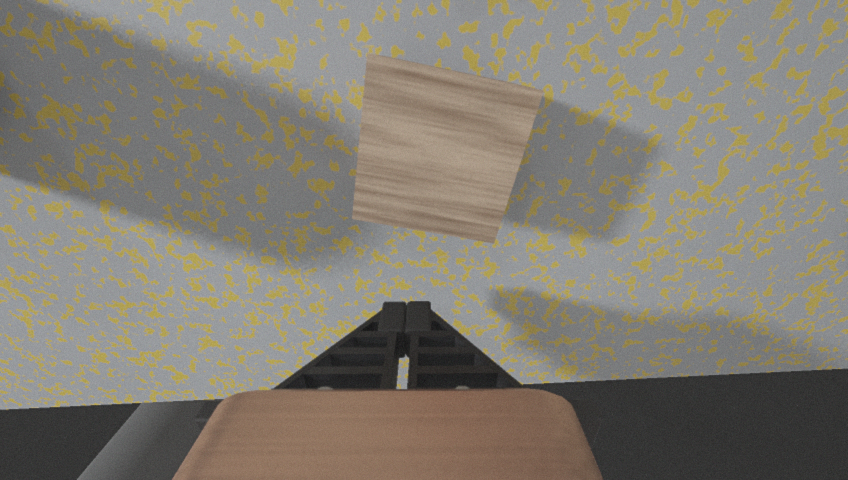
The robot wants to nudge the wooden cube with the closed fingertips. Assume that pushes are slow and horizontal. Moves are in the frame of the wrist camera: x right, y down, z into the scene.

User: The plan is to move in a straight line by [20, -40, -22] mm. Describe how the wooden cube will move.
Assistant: It slides, and turns counterclockwise by about 15° (seen from above).

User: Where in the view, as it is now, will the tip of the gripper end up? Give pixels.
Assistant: [465, 207]

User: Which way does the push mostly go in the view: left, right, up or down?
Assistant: up
